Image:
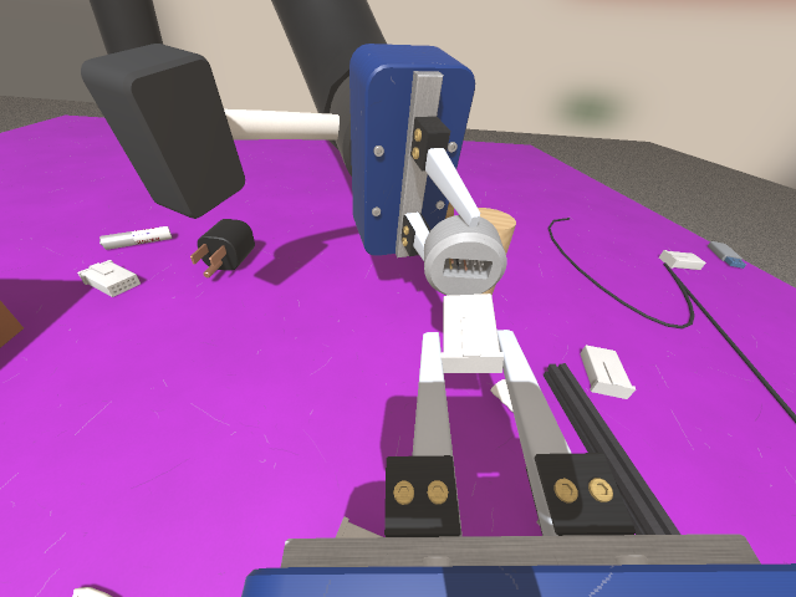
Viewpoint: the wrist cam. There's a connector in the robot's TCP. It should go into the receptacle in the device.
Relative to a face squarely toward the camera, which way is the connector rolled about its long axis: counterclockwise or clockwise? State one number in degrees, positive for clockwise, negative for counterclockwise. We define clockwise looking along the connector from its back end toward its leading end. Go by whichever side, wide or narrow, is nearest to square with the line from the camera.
+2

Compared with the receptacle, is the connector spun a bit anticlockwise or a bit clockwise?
anticlockwise

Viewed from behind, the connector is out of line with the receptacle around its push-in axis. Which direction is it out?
Counterclockwise

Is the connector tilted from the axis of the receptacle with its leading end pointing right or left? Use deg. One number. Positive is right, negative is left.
+4

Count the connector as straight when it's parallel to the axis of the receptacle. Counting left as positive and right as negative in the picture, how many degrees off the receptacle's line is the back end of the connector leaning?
4°

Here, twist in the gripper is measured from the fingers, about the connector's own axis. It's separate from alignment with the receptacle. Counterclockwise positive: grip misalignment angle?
+7°

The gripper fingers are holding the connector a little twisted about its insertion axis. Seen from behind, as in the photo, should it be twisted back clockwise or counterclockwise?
Clockwise

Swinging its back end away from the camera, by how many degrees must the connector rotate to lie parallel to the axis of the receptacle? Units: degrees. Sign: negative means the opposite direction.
-1

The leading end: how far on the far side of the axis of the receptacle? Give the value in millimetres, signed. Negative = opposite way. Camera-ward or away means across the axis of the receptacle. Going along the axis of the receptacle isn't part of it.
+9

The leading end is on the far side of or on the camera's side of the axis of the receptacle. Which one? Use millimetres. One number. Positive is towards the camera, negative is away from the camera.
-9

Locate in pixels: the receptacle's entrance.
(467, 268)

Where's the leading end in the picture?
(467, 302)

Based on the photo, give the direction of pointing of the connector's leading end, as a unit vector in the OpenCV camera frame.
[0.10, -0.70, 0.71]

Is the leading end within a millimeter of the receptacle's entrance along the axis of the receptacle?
no

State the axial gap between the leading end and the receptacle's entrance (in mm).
9

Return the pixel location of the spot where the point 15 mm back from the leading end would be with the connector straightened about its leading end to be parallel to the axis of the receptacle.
(472, 330)

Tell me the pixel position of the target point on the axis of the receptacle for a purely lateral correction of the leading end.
(470, 284)

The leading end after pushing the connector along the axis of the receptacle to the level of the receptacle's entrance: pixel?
(464, 286)
